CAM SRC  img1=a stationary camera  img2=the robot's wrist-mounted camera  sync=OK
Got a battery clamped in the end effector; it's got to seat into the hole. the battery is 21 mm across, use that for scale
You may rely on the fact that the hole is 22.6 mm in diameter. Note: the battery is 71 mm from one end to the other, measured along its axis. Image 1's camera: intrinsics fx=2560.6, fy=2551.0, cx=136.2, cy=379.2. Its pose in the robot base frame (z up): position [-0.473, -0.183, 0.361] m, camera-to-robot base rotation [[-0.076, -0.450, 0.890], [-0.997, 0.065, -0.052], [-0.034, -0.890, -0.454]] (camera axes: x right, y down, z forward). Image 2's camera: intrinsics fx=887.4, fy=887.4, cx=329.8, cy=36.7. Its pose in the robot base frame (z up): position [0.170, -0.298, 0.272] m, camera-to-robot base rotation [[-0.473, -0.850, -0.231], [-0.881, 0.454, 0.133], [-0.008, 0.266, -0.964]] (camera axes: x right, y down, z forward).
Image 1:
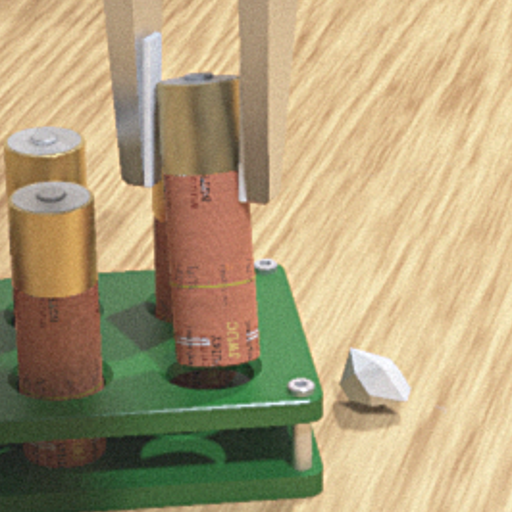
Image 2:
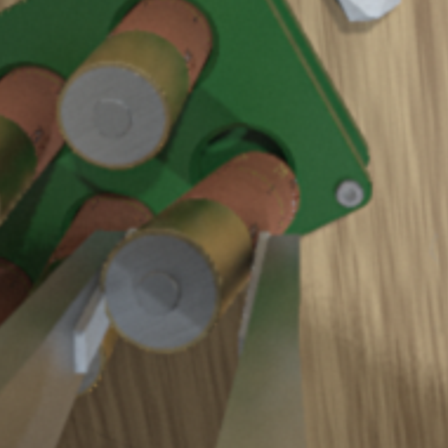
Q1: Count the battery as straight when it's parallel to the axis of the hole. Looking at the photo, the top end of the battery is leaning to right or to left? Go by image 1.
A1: left

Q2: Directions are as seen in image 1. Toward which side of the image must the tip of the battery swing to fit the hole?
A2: Left

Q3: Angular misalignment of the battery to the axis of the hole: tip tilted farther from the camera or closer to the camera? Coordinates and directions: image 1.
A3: Closer

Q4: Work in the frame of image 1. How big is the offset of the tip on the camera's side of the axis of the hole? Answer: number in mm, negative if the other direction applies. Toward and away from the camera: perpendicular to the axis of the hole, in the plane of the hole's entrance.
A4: +4.8

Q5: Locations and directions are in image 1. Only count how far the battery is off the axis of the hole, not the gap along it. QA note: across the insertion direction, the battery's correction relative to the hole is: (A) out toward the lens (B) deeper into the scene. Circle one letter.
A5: B

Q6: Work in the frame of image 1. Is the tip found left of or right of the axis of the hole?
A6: Right

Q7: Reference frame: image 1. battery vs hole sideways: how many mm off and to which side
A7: 2.2 mm, right
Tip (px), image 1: (218, 358)
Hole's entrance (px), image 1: (209, 366)
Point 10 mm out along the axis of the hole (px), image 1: (208, 330)
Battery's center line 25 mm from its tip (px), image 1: (211, 260)
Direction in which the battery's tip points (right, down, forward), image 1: [0.07, 0.97, 0.21]
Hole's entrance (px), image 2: (242, 173)
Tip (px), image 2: (256, 194)
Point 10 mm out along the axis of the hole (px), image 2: (238, 190)
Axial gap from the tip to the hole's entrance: 4.6 mm
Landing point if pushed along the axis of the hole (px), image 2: (258, 186)
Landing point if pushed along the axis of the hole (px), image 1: (218, 374)
